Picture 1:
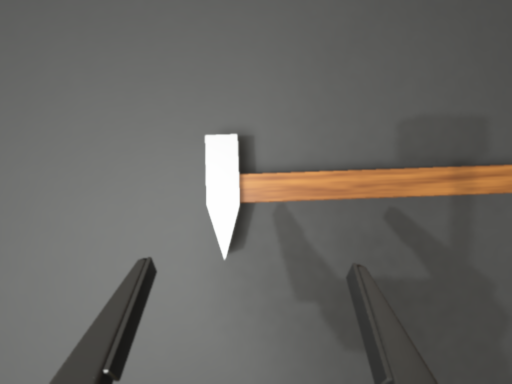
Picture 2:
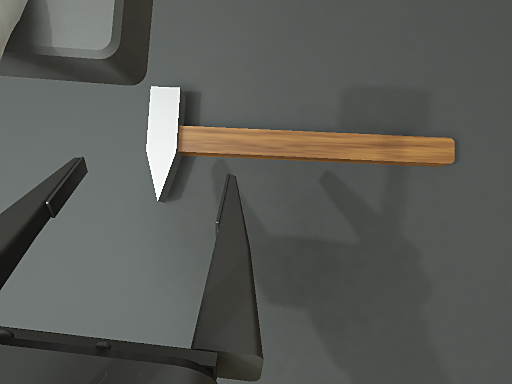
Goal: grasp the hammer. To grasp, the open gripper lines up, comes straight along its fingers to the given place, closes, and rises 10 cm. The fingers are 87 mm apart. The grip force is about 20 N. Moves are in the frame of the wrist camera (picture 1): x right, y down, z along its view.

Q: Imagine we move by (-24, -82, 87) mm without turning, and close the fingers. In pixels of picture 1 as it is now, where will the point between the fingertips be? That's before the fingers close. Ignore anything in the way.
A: (222, 129)

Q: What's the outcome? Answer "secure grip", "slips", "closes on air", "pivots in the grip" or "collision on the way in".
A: closes on air
